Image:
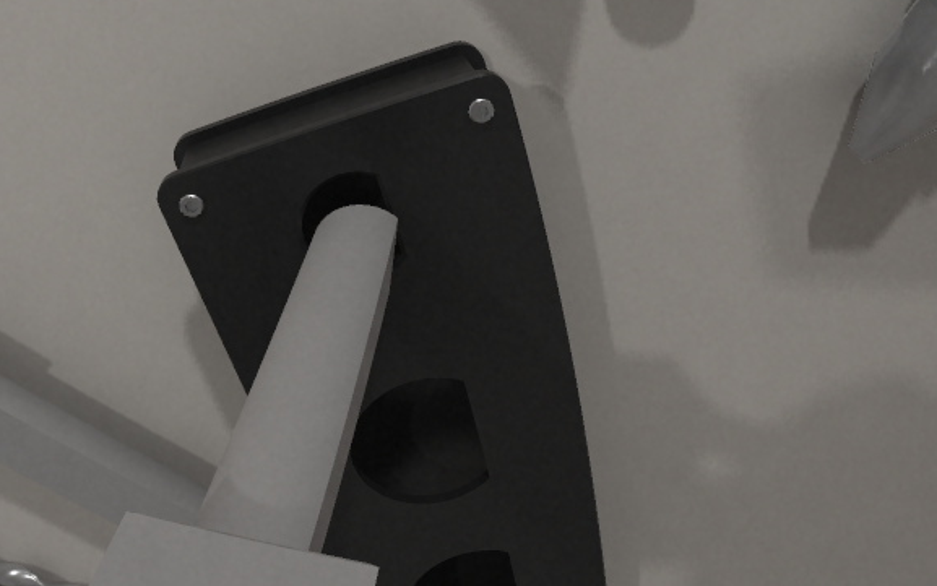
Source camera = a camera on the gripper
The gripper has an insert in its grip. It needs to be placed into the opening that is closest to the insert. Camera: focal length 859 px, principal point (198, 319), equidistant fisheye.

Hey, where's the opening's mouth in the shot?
(357, 228)
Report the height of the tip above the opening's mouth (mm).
3 mm
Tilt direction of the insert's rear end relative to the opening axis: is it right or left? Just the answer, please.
Left
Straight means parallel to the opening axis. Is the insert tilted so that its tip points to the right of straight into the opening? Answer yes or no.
yes
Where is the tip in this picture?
(364, 251)
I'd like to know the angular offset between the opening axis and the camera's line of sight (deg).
25 deg
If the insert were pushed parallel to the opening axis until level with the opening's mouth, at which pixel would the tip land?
(362, 242)
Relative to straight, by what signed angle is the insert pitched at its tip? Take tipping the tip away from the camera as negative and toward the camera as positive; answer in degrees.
+3°
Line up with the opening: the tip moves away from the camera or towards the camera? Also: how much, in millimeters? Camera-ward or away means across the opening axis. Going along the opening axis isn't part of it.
Towards, 3 mm
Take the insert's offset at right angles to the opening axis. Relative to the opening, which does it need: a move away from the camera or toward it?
toward
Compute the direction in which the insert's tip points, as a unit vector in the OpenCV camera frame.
[0.31, -0.57, 0.76]
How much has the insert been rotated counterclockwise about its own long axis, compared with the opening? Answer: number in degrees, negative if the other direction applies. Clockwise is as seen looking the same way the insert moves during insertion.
-23
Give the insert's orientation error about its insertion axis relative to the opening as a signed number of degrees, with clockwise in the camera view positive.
23°
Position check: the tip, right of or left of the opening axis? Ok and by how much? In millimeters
0 mm
